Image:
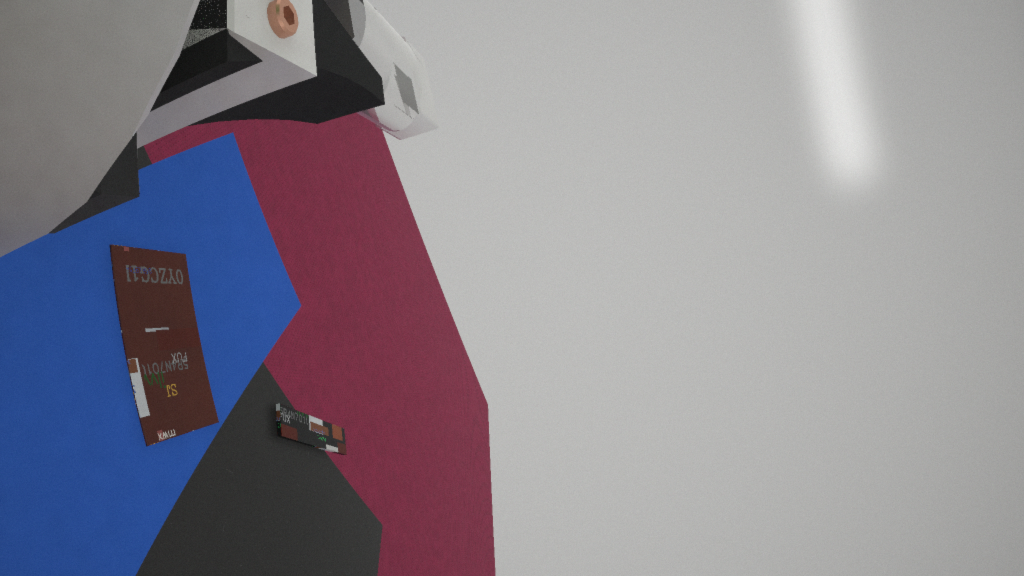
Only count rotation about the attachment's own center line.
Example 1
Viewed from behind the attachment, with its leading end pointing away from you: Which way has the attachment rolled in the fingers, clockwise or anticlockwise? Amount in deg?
Anticlockwise, 4.5°
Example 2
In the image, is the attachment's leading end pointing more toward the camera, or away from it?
Away
